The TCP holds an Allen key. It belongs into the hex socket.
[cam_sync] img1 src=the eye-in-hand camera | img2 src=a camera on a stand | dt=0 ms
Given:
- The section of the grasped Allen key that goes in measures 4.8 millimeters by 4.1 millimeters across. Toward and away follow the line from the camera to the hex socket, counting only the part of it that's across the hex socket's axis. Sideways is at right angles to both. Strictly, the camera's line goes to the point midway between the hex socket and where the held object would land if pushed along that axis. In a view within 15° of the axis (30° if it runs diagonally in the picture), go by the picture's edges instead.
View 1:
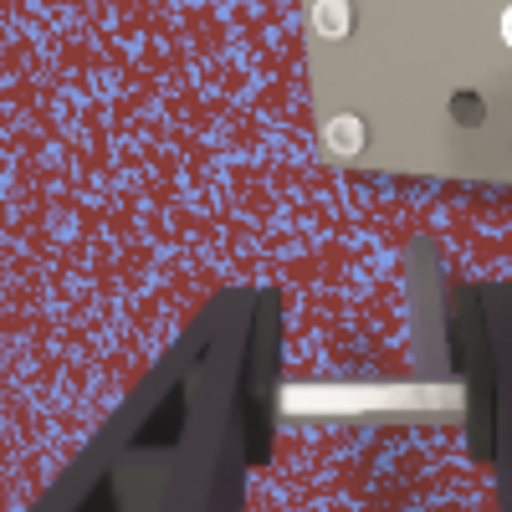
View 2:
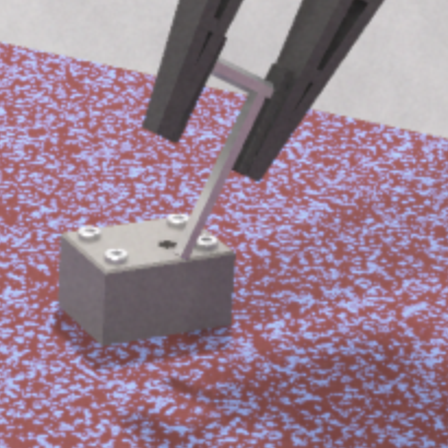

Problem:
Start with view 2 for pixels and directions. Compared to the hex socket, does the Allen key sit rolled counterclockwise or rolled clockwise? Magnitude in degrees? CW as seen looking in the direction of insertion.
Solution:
Unclear from this view: probably between 26.0 degrees clockwise and 9.0 degrees counterclockwise. I'd look again from closer, or from another side.
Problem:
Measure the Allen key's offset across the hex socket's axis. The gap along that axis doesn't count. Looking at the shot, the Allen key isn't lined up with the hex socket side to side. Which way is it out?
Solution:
Right
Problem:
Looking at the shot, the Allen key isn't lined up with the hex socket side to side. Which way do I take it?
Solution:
Left
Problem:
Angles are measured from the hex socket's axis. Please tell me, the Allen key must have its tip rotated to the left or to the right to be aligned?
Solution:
To the right.
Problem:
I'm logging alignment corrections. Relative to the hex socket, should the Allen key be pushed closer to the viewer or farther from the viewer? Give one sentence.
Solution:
It should be pushed farther from the viewer.
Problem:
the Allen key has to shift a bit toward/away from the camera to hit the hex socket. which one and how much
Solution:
away, 17.9 mm
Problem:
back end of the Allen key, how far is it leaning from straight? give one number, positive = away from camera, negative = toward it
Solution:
+20.3°
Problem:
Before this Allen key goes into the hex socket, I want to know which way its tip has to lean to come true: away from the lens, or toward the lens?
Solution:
Away from the lens
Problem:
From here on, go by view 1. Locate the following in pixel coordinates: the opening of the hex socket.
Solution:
(467, 108)
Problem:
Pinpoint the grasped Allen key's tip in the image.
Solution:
(421, 251)
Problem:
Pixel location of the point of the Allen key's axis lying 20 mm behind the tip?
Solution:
(428, 308)
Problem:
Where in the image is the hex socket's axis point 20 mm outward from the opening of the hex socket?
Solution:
(390, 170)
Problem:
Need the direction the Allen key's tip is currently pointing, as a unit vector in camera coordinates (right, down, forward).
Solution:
[-0.02, -0.23, 0.97]
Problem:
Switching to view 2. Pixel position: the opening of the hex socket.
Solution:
(167, 244)
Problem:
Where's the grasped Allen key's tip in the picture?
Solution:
(180, 256)
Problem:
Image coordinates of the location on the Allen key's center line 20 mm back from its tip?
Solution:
(215, 182)
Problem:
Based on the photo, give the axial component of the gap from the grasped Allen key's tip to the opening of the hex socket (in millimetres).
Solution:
4.5 mm
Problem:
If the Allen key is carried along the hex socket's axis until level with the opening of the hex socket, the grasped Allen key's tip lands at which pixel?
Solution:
(179, 273)
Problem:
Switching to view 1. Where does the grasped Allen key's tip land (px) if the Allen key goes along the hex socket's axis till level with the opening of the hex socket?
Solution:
(437, 236)
